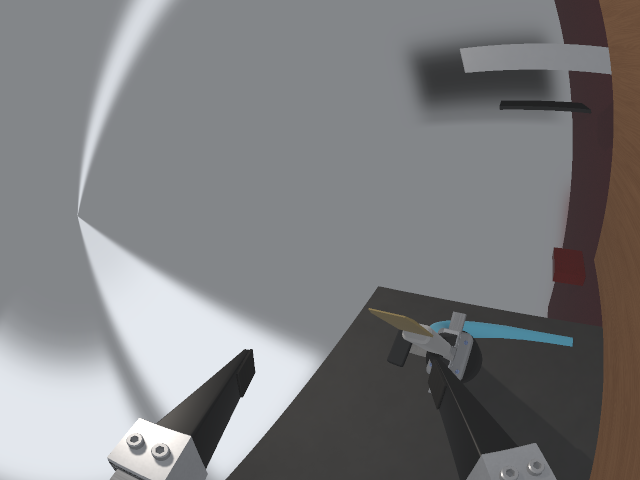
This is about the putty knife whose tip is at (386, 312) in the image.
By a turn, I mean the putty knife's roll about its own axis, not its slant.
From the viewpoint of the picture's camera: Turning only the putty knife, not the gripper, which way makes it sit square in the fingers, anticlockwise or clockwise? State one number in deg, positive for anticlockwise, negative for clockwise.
-1
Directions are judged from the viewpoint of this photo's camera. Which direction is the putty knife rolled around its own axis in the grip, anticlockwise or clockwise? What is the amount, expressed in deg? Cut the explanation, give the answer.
1° anticlockwise
